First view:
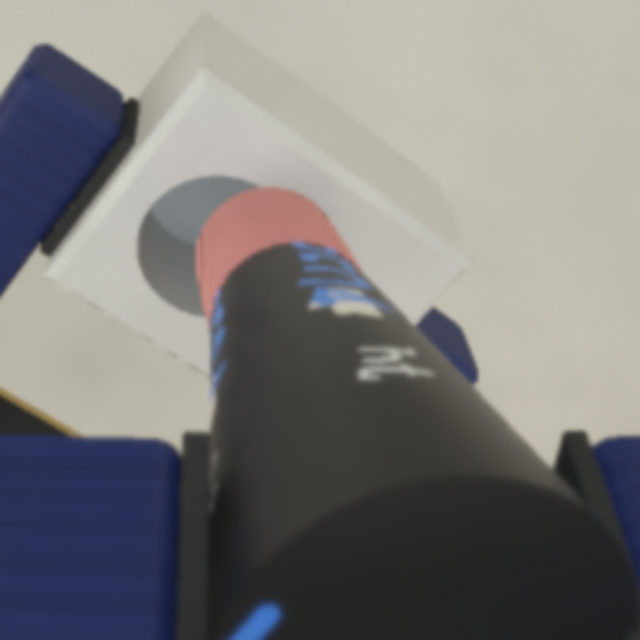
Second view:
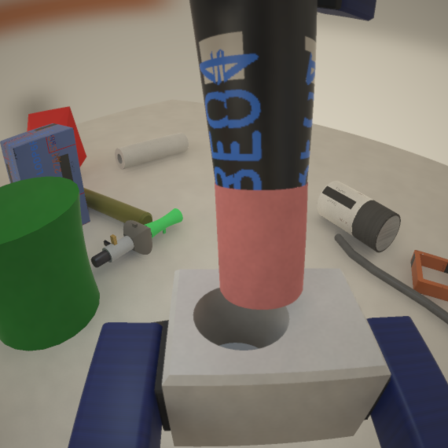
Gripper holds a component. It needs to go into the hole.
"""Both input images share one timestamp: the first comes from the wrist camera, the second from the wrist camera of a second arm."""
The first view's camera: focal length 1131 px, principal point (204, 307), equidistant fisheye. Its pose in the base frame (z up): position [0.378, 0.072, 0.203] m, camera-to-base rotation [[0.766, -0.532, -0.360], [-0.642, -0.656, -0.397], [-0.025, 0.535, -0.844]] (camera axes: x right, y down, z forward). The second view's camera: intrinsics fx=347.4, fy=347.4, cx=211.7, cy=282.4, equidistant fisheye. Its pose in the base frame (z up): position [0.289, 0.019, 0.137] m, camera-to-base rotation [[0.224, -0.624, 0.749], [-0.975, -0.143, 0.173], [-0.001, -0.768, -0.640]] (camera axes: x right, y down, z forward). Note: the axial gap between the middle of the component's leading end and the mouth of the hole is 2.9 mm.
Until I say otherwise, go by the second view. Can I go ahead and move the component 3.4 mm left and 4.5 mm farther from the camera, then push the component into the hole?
Not yet. That move goes the wrong way. Tilt the component's tail end 4° right and 10° closer to the camera, pivoting on its tip. Shift the component 3.4 mm left and 4.5 mm closer to the camera. Then slide it straight in.
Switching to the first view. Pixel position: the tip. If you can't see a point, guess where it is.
(266, 255)
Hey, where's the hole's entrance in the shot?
(216, 249)
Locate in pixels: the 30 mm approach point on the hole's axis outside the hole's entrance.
(218, 401)
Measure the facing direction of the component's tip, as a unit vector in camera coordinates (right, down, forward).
[-0.07, -0.34, 0.94]
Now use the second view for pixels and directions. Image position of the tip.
(261, 289)
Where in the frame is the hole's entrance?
(241, 314)
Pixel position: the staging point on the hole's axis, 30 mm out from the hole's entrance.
(250, 159)
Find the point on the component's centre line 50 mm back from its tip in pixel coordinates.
(254, 17)
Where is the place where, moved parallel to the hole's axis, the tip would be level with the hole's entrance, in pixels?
(260, 300)
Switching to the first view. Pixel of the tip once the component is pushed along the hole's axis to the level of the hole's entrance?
(265, 243)
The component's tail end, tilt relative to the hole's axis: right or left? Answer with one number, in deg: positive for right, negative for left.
5
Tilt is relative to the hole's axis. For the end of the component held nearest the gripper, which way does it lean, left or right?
right
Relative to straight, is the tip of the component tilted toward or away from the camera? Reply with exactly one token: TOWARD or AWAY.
AWAY
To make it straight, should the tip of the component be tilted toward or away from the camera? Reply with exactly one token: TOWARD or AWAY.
TOWARD
